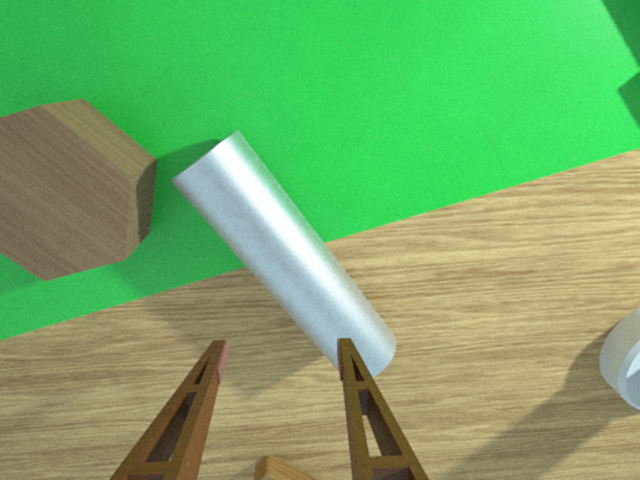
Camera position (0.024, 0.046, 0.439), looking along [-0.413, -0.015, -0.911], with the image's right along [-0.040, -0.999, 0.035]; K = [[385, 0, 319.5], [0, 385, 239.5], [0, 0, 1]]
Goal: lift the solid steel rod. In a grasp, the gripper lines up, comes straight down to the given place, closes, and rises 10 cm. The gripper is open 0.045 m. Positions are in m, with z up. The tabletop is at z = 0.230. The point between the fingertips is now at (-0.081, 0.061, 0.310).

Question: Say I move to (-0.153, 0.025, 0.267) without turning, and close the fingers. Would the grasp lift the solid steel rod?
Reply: No.

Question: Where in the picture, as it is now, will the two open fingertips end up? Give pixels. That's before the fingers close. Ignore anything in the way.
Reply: (319, 391) and (395, 390)
